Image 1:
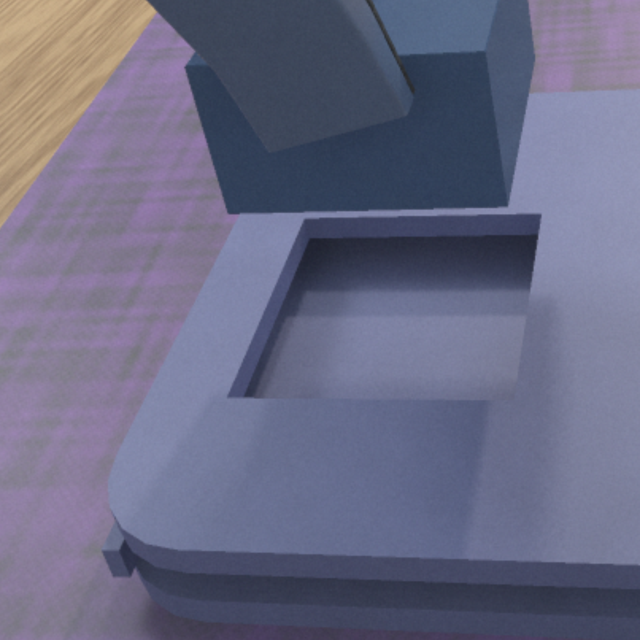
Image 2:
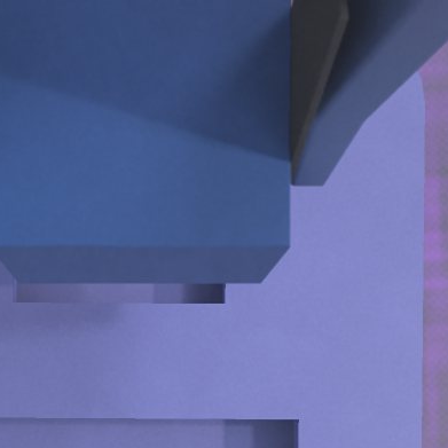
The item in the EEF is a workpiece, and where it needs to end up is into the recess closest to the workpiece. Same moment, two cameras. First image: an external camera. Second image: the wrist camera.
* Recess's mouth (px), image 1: (396, 298)
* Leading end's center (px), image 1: (393, 131)
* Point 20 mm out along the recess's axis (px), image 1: (378, 213)
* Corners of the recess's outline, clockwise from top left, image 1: (304, 218), (541, 213), (513, 400), (226, 397)
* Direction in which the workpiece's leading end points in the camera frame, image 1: [0.12, 0.86, 0.49]
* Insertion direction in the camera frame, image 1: [0.12, 0.86, 0.49]
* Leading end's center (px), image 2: (139, 162)
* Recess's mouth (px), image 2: (119, 196)
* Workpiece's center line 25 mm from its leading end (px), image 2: (139, 103)
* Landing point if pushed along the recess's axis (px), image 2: (139, 214)
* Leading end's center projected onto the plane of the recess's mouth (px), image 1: (423, 281)
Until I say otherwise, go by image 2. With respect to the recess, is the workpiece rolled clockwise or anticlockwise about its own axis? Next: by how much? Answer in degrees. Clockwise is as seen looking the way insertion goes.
0°
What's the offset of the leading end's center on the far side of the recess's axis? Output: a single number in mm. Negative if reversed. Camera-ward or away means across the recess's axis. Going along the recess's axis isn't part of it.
-4
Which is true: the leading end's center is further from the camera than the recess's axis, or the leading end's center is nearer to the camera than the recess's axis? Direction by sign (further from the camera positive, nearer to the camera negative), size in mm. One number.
-4
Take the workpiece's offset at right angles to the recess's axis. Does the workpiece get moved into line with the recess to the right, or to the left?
left
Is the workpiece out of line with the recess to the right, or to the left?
right
